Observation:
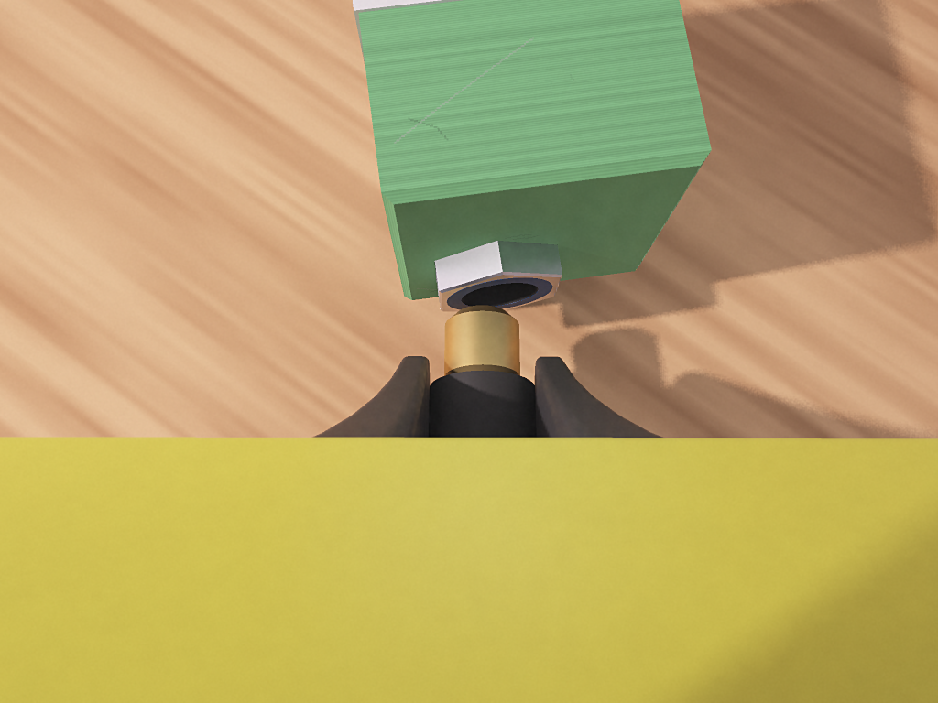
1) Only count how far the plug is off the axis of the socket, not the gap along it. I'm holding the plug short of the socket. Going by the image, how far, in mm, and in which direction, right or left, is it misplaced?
3.7 mm, left

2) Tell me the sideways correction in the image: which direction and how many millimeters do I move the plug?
Right, 3.7 mm

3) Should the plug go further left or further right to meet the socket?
right

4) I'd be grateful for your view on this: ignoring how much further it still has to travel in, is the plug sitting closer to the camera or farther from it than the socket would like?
farther

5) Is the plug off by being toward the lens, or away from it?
Away from the lens, 3.1 mm.

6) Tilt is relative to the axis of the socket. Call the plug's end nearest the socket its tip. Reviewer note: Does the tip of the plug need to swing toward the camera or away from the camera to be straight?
The tip needs to swing 9° toward the camera.

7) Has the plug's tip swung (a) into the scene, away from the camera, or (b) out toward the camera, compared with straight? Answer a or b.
a

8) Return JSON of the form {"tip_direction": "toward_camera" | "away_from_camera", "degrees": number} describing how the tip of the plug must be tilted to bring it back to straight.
{"tip_direction": "toward_camera", "degrees": 9}

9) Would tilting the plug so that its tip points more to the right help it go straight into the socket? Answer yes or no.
no
